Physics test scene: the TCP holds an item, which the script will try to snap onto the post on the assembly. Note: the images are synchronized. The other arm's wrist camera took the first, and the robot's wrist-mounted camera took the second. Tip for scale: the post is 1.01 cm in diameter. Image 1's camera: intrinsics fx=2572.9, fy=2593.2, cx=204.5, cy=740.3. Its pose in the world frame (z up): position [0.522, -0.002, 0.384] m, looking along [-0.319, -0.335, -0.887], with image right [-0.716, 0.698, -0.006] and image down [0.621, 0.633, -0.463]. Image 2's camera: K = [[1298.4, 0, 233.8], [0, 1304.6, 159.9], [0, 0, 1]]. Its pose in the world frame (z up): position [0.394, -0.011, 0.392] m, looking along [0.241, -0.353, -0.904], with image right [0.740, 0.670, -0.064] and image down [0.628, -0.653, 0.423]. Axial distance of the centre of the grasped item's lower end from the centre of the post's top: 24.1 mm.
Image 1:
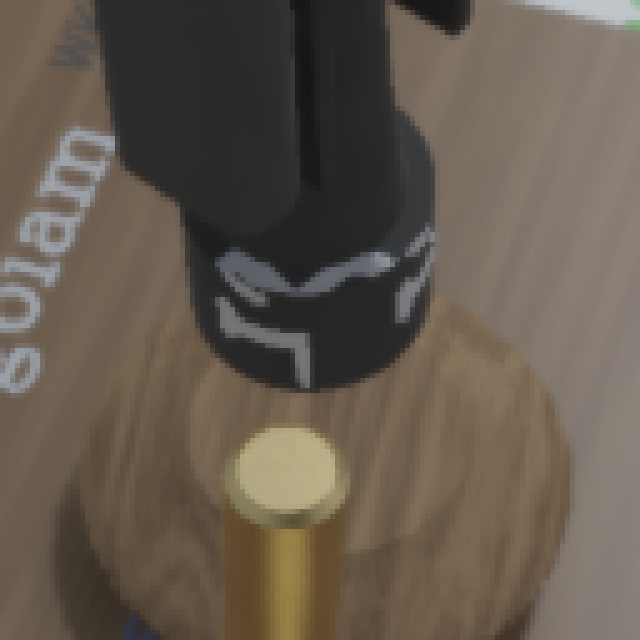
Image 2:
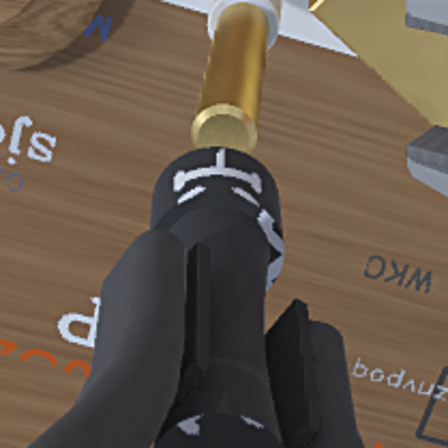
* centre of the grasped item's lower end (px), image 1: [310, 288]
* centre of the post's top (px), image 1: [286, 468]
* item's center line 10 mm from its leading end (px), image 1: [307, 207]
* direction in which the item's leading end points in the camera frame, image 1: [0.06, 0.39, 0.92]
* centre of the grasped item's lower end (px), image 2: [215, 202]
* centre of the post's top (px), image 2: [223, 137]
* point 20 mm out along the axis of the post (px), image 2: [213, 196]
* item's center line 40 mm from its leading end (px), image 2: [217, 388]
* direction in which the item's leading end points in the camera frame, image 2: [-0.02, -0.47, 0.88]
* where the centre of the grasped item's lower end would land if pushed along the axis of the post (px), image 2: [228, 130]
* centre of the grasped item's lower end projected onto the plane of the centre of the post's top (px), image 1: [301, 476]
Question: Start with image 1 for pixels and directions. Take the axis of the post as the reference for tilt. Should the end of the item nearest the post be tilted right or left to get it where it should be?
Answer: left
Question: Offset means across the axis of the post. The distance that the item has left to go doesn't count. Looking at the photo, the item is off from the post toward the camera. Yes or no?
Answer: Yes
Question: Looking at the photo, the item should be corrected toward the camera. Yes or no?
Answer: No
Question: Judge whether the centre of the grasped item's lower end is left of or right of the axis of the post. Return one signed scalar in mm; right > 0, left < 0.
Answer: 1.2
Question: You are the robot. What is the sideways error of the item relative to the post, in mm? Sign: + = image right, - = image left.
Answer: +1.2 mm
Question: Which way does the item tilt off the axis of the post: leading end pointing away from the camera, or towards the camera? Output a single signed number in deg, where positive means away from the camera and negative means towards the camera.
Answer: 5
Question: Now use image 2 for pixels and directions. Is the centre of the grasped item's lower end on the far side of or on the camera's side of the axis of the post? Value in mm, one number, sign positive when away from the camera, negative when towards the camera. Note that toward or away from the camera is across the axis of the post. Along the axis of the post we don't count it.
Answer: -1.3
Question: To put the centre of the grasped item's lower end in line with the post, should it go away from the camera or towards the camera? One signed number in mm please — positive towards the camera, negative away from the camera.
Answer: -1.3
